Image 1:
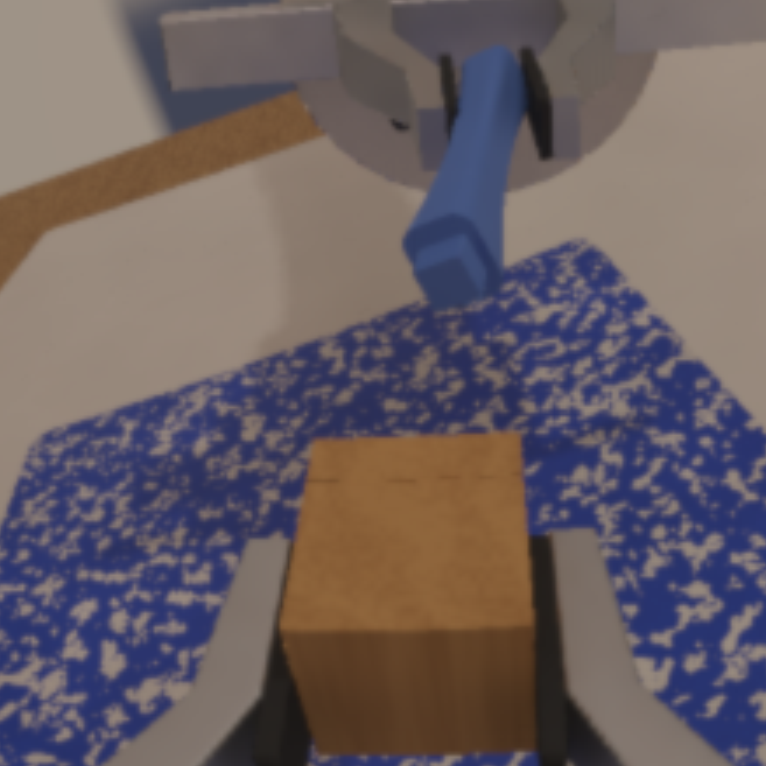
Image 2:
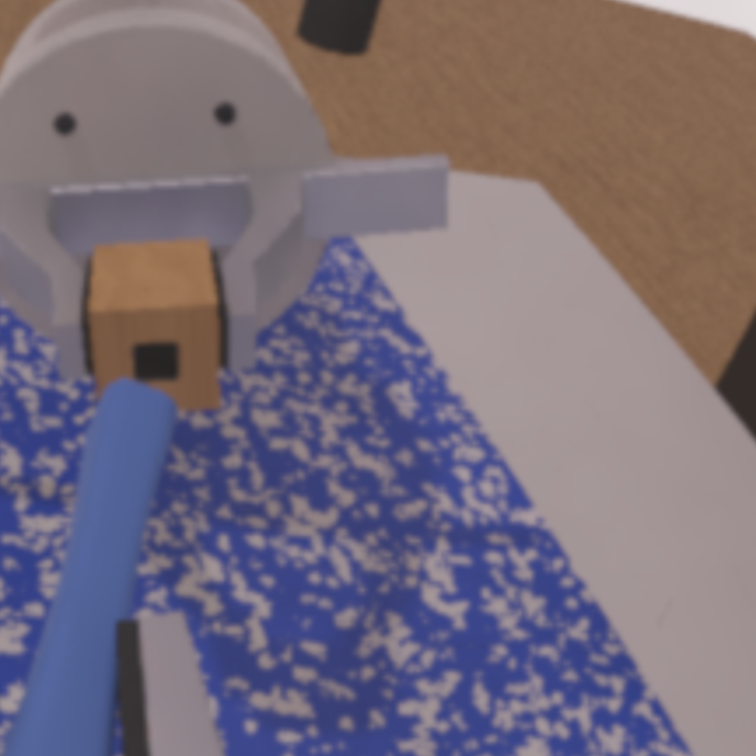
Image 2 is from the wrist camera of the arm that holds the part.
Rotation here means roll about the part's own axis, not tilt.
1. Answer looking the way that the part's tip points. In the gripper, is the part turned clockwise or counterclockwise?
Clockwise

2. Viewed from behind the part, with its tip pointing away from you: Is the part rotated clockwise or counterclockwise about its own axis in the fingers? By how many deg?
Clockwise, 23°

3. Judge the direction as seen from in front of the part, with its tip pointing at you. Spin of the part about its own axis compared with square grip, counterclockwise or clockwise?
Counterclockwise
